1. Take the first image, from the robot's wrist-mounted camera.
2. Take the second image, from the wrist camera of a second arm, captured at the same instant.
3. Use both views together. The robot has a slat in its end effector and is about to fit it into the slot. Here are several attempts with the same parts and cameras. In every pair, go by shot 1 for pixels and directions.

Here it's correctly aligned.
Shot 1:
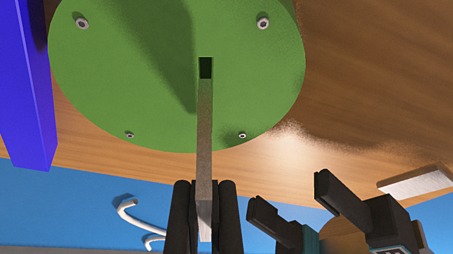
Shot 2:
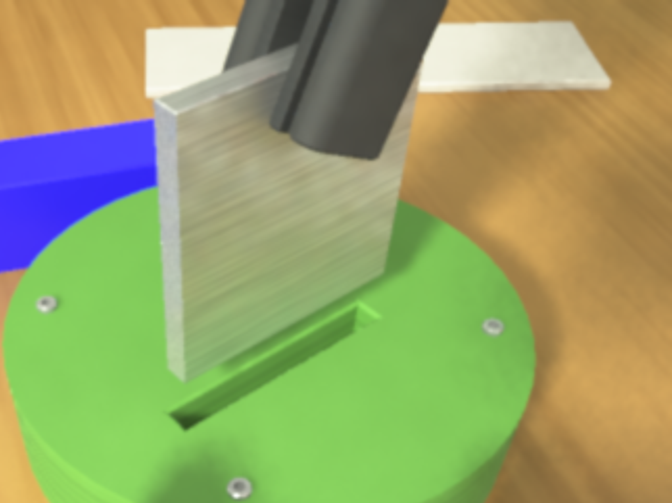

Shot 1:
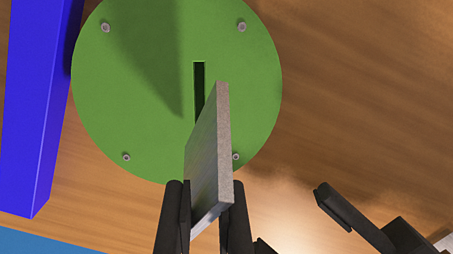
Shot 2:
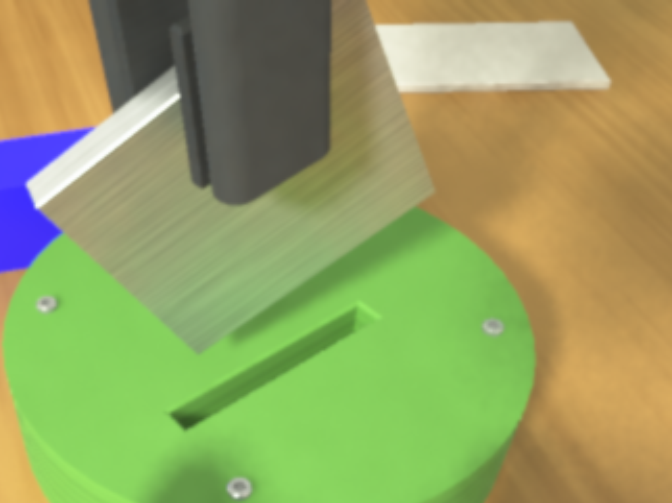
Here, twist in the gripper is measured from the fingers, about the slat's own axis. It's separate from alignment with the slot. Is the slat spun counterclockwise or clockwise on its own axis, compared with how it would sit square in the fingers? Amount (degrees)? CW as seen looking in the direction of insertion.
clockwise, 18.2°
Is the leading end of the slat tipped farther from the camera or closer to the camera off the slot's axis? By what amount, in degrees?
closer, 32.5°
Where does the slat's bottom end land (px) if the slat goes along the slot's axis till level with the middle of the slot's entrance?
(203, 105)

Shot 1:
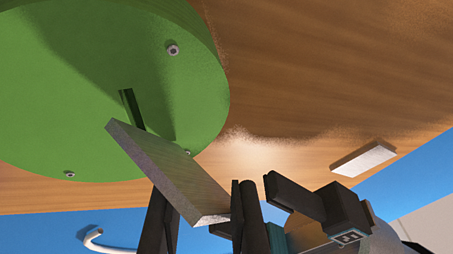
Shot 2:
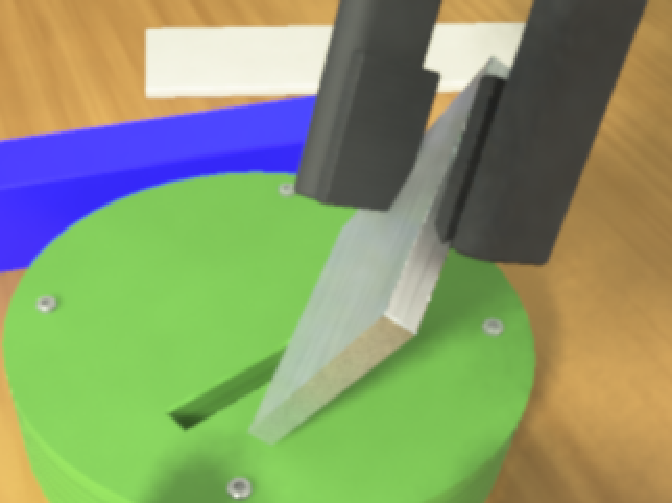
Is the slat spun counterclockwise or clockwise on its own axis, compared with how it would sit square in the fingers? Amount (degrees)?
counterclockwise, 30.9°
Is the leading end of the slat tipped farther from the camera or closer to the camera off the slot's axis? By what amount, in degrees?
farther, 4.6°
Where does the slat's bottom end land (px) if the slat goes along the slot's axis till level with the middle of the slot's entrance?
(145, 122)
